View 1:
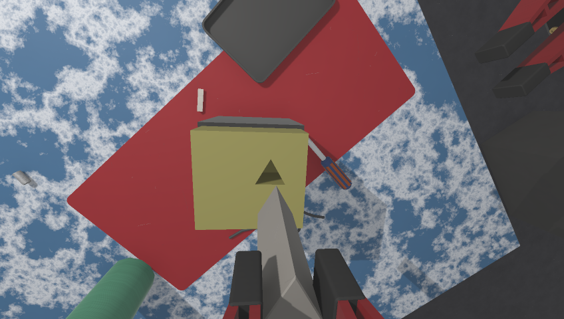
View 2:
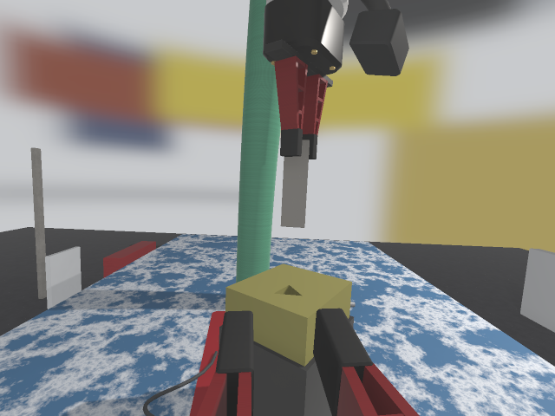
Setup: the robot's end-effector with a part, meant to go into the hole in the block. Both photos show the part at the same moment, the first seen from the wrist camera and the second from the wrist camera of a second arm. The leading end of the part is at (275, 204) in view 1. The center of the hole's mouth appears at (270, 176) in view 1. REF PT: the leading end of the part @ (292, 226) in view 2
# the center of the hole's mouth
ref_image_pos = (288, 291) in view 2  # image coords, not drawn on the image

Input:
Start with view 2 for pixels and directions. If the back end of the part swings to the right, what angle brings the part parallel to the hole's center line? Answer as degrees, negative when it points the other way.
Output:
0
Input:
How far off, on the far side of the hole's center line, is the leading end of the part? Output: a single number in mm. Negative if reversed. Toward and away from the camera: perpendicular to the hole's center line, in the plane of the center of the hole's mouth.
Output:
-1
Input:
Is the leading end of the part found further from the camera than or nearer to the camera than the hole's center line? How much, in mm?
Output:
1 mm nearer
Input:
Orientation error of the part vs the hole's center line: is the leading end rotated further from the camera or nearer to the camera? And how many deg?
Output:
0°
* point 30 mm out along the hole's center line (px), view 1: (272, 187)
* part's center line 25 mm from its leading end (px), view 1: (278, 224)
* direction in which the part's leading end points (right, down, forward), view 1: [-0.10, -0.23, 0.97]
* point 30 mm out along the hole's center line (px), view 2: (289, 260)
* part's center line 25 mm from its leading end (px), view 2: (294, 199)
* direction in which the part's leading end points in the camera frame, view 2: [-0.05, 0.99, 0.10]
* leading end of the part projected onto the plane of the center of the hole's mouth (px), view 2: (289, 291)
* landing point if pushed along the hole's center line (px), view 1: (270, 174)
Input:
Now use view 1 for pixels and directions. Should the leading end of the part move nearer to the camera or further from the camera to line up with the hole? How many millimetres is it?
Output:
1 mm further
